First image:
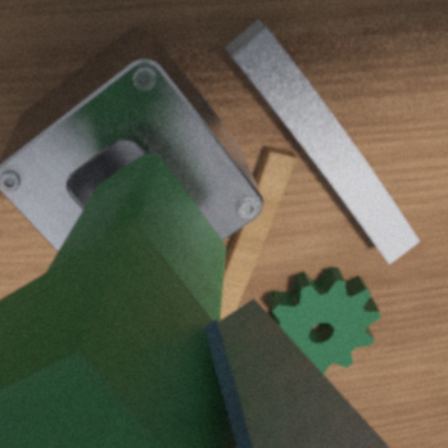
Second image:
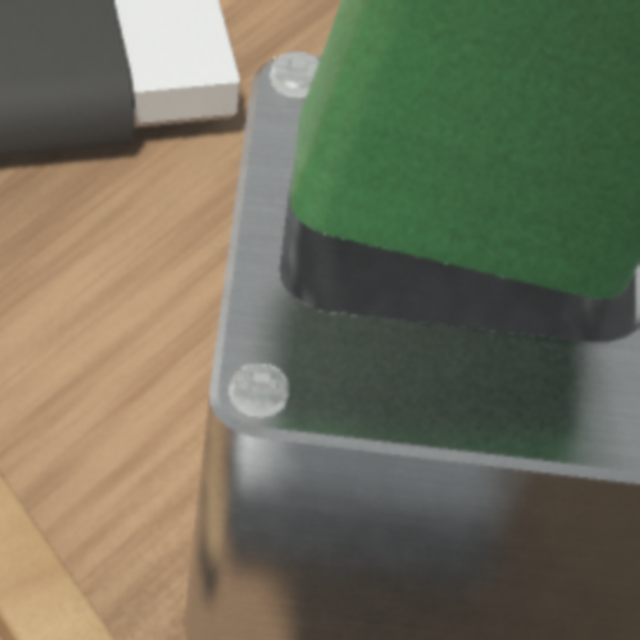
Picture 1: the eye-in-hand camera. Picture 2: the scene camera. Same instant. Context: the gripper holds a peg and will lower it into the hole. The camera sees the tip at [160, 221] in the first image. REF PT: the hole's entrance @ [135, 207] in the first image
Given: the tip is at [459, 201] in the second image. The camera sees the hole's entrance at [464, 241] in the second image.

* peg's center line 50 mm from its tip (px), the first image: [132, 313]
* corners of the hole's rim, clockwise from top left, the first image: [62, 183], [127, 135], [206, 229], [142, 271]
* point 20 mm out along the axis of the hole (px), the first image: [137, 240]
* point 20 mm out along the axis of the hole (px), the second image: [492, 118]
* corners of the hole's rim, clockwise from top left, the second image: [302, 147], [639, 183], [638, 341], [284, 300]
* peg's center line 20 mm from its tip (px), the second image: [520, 62]
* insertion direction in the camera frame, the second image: [0.02, 0.58, 0.81]
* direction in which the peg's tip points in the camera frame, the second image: [-0.16, 0.63, 0.76]
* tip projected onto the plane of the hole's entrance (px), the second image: [441, 281]
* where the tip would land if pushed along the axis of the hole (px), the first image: [158, 200]
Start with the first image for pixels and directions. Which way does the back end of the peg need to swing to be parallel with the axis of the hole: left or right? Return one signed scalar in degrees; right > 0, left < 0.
+9.8
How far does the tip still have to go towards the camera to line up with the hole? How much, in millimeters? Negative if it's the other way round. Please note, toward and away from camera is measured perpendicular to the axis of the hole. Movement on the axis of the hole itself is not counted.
-1.7
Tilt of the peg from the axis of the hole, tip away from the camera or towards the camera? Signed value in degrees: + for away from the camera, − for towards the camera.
+5.2
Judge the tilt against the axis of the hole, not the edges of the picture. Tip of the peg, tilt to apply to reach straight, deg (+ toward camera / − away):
5.2°
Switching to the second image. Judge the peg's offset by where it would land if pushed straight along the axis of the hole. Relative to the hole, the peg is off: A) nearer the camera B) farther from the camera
A
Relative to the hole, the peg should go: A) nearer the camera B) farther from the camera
B
